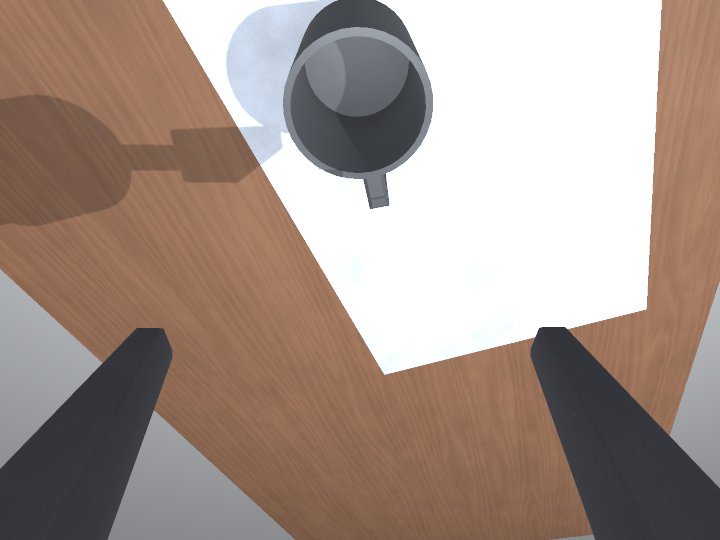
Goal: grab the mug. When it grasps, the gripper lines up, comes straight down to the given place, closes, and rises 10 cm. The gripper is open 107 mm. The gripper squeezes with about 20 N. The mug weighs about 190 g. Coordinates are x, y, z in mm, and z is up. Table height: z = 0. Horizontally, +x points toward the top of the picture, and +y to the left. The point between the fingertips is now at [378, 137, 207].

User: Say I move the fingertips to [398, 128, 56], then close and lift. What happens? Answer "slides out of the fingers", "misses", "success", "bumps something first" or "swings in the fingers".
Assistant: success
